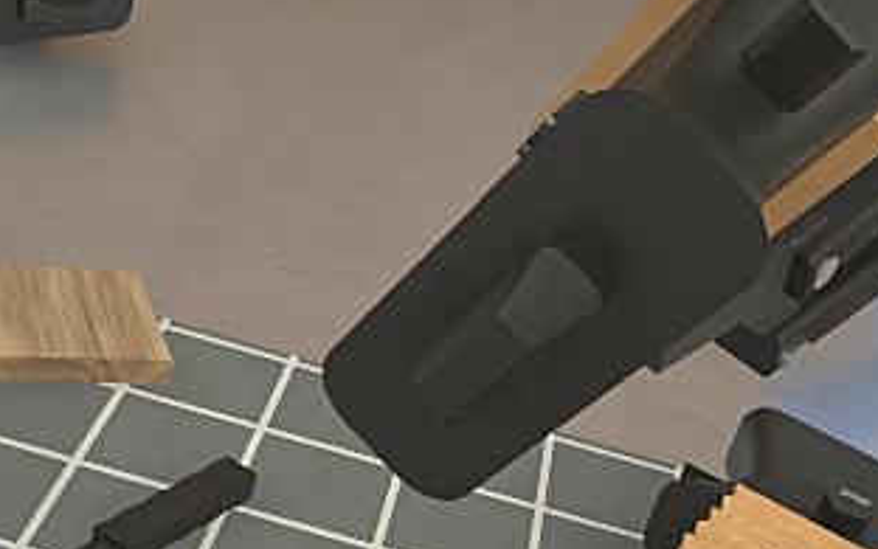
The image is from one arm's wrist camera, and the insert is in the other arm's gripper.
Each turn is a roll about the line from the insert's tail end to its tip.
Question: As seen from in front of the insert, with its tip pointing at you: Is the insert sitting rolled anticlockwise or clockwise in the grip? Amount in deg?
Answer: 29° clockwise

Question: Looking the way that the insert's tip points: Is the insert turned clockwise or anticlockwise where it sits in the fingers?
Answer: anticlockwise
